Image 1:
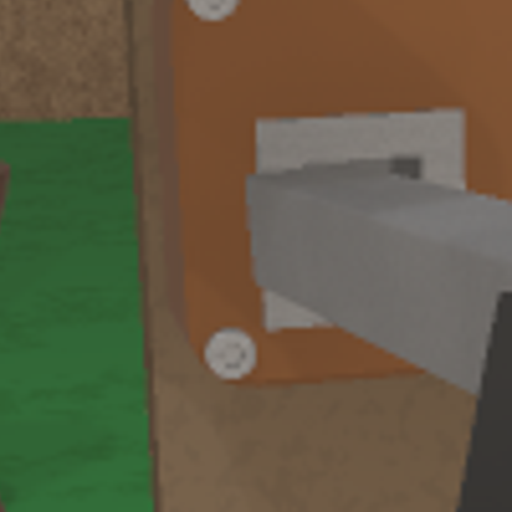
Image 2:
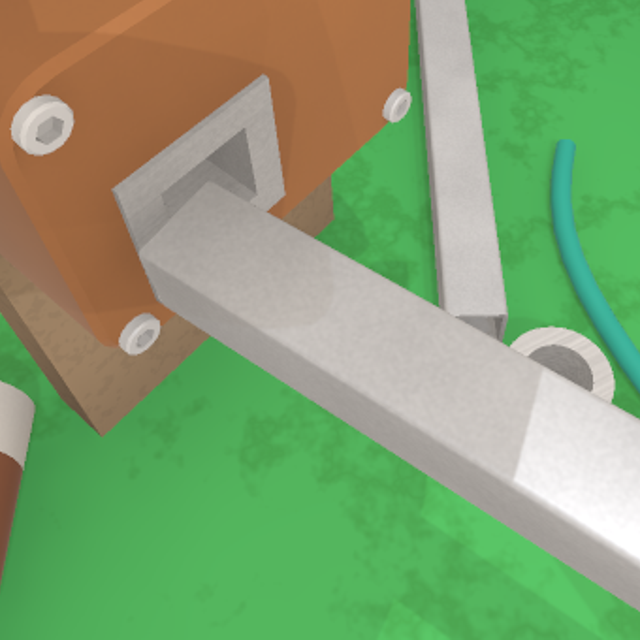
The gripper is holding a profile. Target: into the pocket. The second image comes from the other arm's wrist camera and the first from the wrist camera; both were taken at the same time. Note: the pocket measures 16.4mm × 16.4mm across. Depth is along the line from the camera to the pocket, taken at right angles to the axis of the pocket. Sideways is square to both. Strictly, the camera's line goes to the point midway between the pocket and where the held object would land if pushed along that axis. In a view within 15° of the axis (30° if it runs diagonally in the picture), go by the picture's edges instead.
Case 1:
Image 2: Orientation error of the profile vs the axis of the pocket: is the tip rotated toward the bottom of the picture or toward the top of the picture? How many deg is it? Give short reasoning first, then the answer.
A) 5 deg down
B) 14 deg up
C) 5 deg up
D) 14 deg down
Tip at (187, 244)
50 mm back along its center line: (490, 425)
If it were straight, that would be at (469, 459)
The difference has a component of 39.4 px toward the top of the picture
At about 8.31 px/mm, that's 39.4 / 8.31 = 4.7 mm
Its tail end leans asin(4.7 / 50) = 5° that way, so its tip points toward the bottom of the picture
Answer: A
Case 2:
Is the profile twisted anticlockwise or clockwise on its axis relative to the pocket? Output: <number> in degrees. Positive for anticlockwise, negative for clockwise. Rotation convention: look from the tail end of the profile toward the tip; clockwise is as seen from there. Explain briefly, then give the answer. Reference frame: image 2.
Across its tip, its midline runs from (151, 282) to (221, 208)
Matched to the pocket, that would run from (151, 280) to (222, 210)
So it's rolled about 3° anticlockwise
Answer: 3
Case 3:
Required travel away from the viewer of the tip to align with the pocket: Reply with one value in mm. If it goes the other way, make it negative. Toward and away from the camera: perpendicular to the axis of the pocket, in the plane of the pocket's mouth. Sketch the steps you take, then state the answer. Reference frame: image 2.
Image 2: tip at (187, 244), pocket at (213, 194)
Image 1: tip at (304, 224), pocket at (364, 219)
Let g be the gap along the axis, d the offset away from image 2's camera, and s the offset downward in image 2
s ≈ 8.1 mm
In image 2 it looks 1.4 mm out along the axis: 0.85 g + 0.53 d - 0.02 s = 1.4
In image 1 it looks -6.4 mm out along the axis: 0.23 g + 0.82 d - 0.53 s = -6.4
Solving: g = 4.2 mm, d = -3.7 mm
Answer: 3.7
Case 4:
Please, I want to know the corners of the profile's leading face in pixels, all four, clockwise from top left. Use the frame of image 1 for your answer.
(244, 174), (353, 161), (363, 273), (255, 287)
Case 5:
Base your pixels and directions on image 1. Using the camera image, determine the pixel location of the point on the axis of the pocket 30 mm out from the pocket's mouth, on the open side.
(413, 250)
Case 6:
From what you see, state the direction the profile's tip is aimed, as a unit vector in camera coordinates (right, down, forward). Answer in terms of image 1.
[-0.28, -0.13, 0.95]
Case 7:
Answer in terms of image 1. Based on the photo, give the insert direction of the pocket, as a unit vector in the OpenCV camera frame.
[-0.20, -0.16, 0.97]
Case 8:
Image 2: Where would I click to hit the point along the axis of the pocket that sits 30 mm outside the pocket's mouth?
(363, 302)
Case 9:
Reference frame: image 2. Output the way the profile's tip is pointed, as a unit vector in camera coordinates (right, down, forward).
[-0.83, -0.42, 0.35]
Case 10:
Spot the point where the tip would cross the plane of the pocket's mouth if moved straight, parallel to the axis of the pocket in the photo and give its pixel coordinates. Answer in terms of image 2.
(168, 229)
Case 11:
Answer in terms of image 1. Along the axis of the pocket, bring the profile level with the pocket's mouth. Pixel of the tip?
(299, 220)
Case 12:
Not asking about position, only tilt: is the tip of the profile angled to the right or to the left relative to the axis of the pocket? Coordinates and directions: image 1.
Left
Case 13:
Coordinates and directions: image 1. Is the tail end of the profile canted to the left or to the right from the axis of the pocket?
Right
